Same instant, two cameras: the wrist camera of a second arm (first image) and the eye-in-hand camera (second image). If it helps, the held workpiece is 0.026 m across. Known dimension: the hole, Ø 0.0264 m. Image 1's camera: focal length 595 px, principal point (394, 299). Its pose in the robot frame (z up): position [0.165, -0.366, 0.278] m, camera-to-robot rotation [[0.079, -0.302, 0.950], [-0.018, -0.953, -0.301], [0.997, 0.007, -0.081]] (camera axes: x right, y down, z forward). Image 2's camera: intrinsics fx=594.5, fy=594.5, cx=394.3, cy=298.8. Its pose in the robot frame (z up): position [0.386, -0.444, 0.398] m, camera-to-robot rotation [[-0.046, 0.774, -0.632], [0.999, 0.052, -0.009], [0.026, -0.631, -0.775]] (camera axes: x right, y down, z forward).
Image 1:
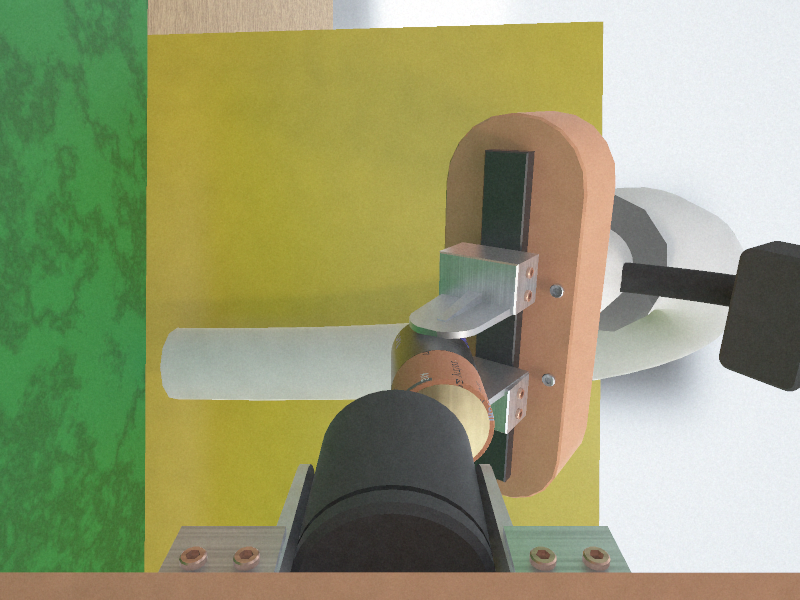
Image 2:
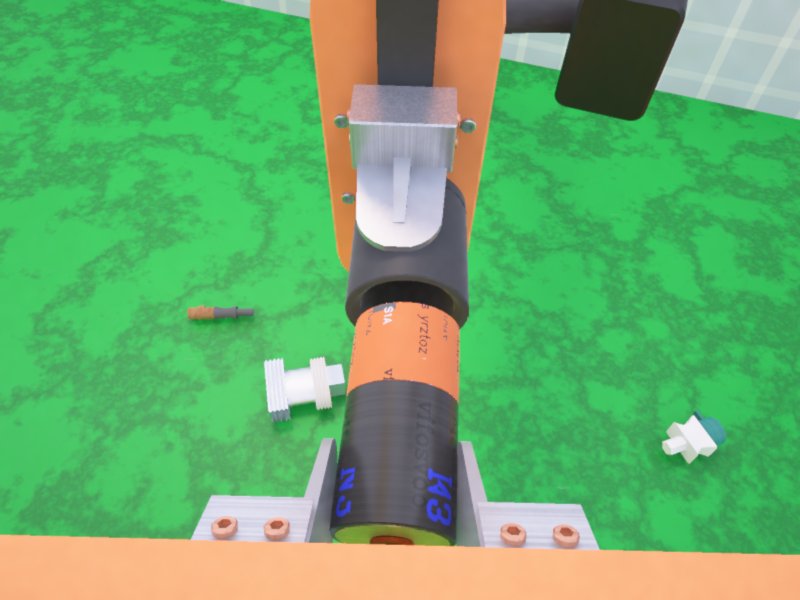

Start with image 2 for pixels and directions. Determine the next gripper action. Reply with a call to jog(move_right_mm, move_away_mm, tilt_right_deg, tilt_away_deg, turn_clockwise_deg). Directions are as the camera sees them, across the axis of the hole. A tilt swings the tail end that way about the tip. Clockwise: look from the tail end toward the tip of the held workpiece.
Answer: jog(-0.4, 11.6, 2, -1, 0)
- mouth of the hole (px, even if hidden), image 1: (396, 457)
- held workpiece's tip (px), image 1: (442, 427)
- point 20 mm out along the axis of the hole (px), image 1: (397, 414)
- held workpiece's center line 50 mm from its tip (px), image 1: (430, 354)
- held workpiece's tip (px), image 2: (407, 330)
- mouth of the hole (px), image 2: (406, 313)
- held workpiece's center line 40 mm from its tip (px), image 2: (395, 491)
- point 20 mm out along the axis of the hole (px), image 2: (404, 377)
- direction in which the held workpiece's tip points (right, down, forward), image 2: [0.07, -0.82, 0.56]
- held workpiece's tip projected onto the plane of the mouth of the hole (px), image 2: (409, 288)
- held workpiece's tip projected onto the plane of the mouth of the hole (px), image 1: (446, 455)
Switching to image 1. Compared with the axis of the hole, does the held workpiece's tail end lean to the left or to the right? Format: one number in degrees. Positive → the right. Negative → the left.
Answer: -1.4
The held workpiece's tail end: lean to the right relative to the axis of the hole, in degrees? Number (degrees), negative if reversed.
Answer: -1.4
